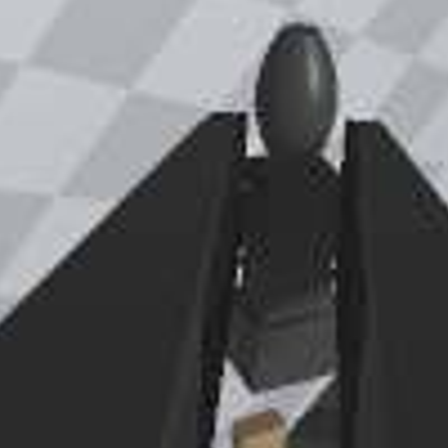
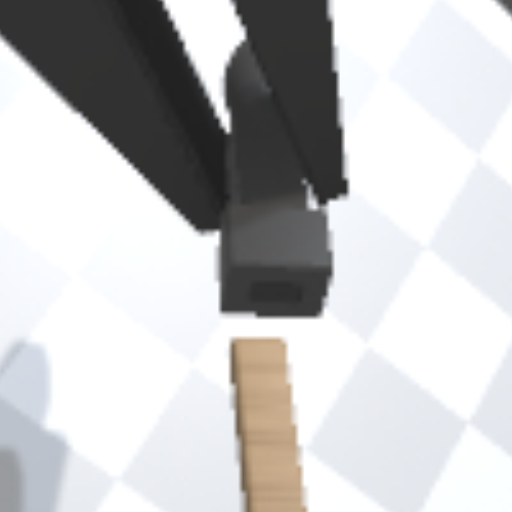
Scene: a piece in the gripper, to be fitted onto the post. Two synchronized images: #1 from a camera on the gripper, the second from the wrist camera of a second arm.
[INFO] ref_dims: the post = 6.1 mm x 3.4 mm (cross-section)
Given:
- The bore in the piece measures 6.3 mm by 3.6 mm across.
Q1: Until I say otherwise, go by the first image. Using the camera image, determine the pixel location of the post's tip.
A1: [258, 422]
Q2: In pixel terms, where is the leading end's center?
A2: [282, 361]
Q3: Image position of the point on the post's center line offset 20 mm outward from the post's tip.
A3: [261, 279]
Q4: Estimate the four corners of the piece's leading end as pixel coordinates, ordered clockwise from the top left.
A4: [220, 351], [311, 329], [346, 372], [251, 397]
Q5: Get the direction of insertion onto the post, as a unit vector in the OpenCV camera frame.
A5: [-0.03, 0.93, 0.38]
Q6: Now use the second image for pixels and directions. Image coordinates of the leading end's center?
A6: [276, 292]
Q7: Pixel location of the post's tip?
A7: [256, 346]
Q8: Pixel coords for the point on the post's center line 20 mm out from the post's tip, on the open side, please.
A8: [242, 212]
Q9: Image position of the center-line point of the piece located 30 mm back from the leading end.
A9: [259, 109]
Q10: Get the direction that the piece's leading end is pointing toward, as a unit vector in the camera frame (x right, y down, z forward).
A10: [0.08, 0.86, -0.51]
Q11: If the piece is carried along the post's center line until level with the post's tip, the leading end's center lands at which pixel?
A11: [283, 347]
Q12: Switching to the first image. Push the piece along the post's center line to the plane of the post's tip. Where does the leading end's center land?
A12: [281, 415]
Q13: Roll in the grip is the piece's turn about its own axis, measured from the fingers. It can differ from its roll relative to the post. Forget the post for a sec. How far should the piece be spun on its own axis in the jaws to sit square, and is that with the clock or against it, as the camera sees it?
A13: 26 degrees with the clock
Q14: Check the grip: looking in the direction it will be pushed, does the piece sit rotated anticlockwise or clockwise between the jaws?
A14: It sits rotated anticlockwise between the jaws.
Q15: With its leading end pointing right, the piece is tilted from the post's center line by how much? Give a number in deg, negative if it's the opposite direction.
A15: -1
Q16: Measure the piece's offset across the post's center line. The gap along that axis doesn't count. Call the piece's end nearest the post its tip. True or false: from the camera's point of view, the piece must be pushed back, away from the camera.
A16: False
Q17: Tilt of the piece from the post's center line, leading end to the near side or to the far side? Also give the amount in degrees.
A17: Near side, 1°
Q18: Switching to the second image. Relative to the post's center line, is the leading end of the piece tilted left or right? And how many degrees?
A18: Left, 1°
